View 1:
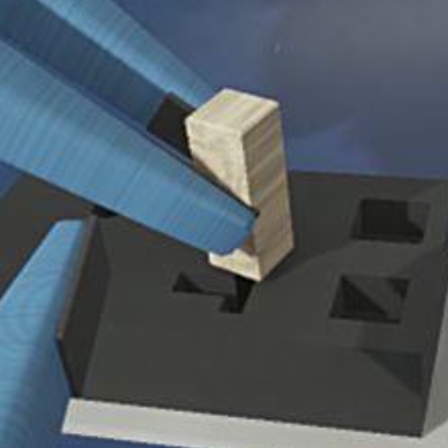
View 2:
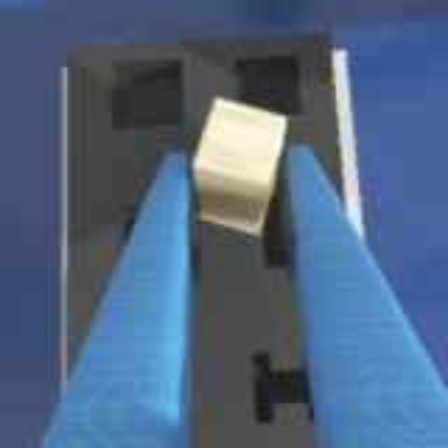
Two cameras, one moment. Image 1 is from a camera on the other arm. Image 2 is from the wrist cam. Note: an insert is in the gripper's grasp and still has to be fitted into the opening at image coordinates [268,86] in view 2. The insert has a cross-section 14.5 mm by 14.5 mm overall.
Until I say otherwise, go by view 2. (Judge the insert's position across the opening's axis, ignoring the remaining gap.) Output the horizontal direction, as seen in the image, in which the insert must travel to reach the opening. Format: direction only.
right
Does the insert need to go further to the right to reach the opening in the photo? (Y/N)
Y
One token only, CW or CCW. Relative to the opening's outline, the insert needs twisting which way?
CCW
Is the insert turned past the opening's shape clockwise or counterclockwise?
clockwise
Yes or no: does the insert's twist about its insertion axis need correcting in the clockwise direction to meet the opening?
No
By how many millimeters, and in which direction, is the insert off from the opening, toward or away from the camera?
31 mm toward the camera
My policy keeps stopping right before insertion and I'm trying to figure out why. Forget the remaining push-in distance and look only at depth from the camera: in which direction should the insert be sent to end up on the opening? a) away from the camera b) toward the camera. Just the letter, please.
a
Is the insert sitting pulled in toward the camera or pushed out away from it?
Pulled in toward the camera, 31 mm.
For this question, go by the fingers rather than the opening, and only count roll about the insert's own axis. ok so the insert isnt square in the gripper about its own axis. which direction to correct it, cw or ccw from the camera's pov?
ccw
